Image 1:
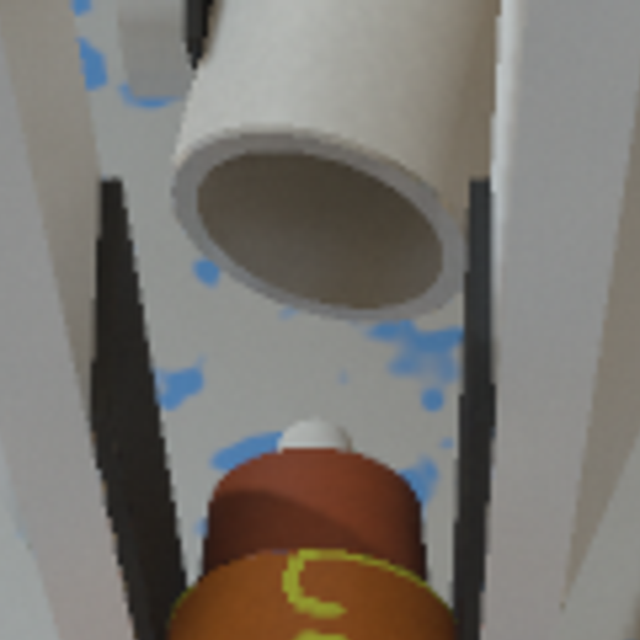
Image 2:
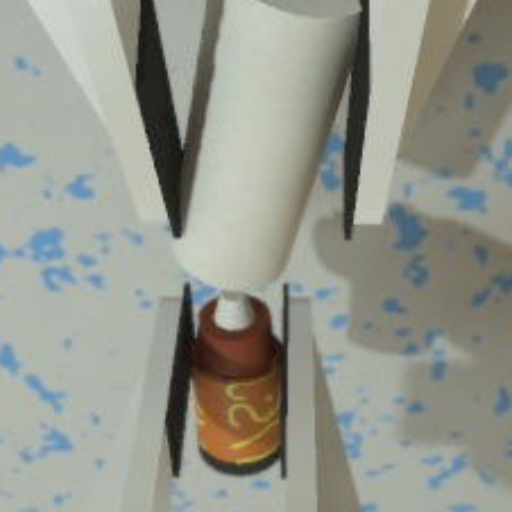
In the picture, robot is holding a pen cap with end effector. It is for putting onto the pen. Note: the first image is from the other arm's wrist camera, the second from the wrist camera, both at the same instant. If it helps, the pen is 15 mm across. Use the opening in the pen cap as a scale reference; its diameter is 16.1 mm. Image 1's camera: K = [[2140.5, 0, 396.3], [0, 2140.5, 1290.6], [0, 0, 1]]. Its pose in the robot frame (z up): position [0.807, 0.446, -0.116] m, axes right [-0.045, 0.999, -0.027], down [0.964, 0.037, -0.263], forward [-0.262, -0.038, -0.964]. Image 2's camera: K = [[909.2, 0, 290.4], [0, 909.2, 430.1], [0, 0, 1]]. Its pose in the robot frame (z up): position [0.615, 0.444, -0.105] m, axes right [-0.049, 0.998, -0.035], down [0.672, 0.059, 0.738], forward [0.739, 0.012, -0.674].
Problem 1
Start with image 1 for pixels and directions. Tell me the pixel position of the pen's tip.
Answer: [316, 443]
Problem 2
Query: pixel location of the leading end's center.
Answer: [320, 234]
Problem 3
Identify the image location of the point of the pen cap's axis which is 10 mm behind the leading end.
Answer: [355, 89]
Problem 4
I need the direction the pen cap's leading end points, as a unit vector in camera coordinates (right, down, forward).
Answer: [-0.22, 0.97, -0.09]
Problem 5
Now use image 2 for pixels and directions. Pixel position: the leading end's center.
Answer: [230, 245]
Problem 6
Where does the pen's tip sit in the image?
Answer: [233, 293]
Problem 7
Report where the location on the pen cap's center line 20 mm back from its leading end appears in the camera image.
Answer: [253, 152]
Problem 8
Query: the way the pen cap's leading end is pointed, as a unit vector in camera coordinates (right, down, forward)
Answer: [-0.22, 0.52, 0.82]
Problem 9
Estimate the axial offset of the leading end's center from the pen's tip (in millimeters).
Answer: 12.9 mm
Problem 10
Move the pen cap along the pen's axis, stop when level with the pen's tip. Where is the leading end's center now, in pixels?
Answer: [233, 306]
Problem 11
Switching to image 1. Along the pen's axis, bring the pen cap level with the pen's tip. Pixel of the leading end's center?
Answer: [318, 406]
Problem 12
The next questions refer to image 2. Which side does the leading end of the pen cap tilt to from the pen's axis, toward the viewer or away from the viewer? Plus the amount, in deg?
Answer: away, 11 deg
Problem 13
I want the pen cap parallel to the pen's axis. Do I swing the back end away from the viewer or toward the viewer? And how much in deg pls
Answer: away, 11 deg
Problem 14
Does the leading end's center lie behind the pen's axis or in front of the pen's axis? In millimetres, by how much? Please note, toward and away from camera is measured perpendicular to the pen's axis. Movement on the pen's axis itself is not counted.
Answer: in front, 3.5 mm
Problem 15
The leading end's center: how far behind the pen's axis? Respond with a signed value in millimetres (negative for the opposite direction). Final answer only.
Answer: -3.5
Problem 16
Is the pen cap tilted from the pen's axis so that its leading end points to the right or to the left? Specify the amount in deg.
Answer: left, 12 deg
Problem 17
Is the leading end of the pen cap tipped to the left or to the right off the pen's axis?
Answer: left
